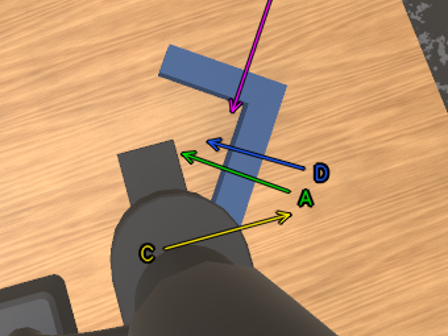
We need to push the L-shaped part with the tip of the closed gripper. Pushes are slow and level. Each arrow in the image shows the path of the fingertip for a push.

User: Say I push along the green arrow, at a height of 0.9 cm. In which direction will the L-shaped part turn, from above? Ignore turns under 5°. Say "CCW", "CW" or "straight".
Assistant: CW
